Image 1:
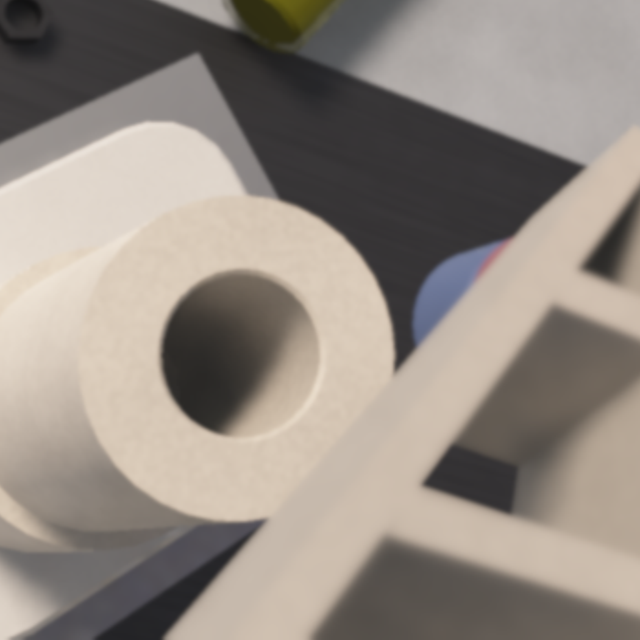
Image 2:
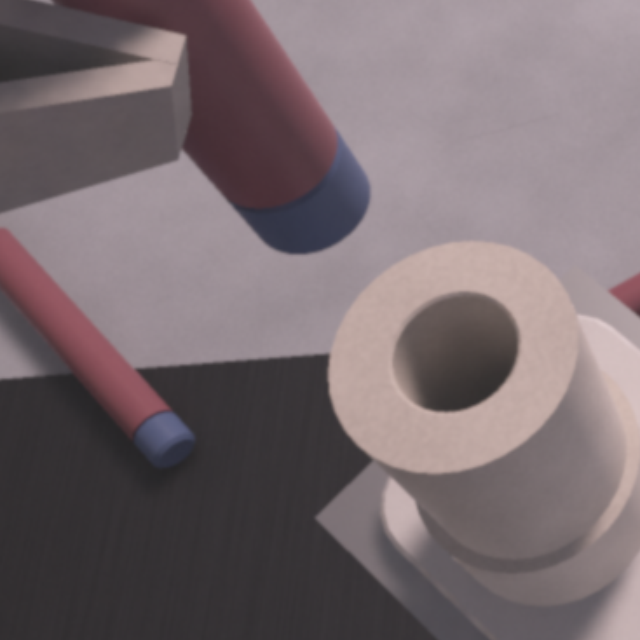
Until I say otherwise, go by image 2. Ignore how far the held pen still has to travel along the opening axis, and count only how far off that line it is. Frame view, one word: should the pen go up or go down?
up
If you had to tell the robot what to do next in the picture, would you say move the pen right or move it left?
I'd say move it right.
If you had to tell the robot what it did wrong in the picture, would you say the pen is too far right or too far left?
I'd say it's too far left.
